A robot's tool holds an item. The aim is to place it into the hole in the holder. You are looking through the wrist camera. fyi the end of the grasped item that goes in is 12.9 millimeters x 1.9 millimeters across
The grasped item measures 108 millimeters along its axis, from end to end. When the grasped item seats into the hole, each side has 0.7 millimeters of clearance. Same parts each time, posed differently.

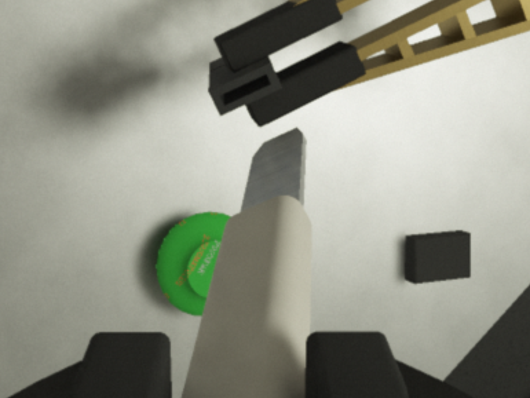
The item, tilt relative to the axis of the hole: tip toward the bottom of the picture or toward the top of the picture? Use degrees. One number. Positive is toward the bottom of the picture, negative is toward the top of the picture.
-5
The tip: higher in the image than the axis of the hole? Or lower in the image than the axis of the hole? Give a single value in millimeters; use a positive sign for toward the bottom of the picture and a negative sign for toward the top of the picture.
4.9
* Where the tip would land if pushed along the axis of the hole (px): (272, 107)
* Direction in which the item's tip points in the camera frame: [0.11, -0.34, 0.93]

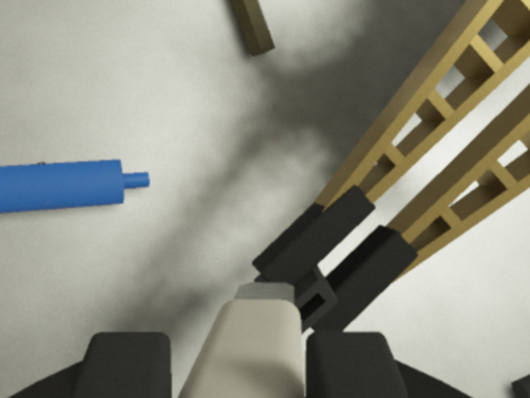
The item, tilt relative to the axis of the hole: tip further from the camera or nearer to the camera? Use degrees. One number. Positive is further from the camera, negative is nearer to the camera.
8
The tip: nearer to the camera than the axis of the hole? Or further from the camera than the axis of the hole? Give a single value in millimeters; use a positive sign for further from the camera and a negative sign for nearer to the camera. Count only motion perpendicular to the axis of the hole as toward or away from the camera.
-12.2
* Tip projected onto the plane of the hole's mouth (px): (265, 277)
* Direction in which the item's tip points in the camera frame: [0.09, 0.04, 1.00]
